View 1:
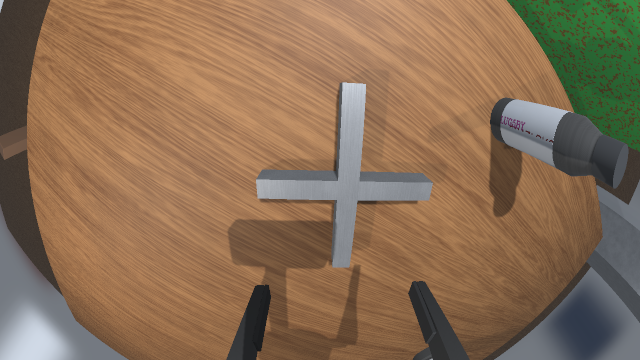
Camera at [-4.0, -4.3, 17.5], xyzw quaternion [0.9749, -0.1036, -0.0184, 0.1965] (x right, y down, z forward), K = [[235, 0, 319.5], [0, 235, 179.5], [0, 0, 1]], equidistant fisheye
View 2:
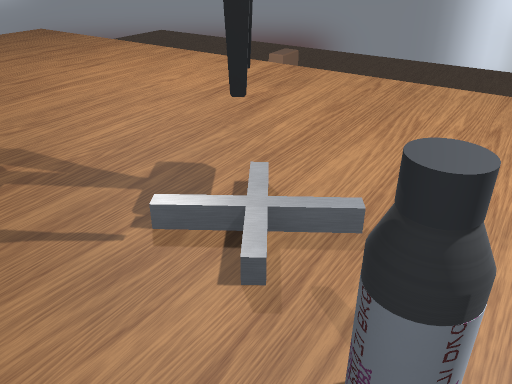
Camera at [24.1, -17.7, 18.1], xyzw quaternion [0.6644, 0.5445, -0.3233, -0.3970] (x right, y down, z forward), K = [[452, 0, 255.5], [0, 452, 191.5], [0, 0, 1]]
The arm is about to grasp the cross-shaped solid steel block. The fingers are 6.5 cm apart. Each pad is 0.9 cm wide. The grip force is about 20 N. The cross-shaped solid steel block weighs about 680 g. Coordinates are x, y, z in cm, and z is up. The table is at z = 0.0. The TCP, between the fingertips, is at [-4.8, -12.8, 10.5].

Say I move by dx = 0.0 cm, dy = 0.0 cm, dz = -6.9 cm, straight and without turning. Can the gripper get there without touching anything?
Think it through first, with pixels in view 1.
Path of the gripper's tip: [342, 292] to [333, 214]
Height above the table: 10.5 cm to 3.6 cm
Nothing is in the way.
Answer: Yes
